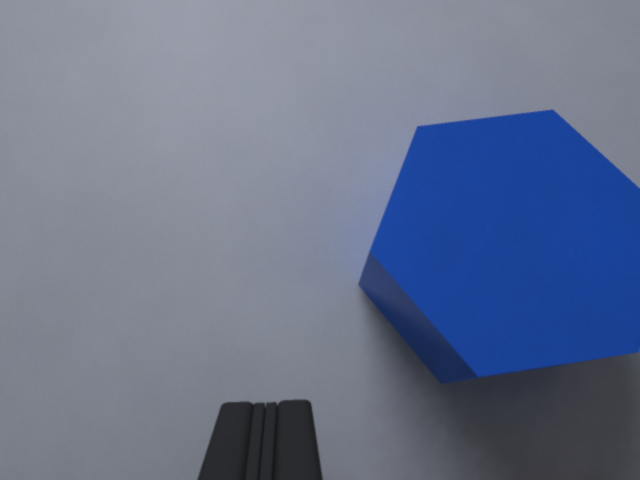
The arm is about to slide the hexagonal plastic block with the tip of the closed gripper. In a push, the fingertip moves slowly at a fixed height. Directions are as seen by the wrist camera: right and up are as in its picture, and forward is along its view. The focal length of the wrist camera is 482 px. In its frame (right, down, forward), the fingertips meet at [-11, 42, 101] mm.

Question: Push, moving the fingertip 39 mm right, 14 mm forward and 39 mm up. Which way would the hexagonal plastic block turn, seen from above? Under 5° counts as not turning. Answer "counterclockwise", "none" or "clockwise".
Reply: clockwise

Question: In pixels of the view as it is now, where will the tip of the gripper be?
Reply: [441, 250]
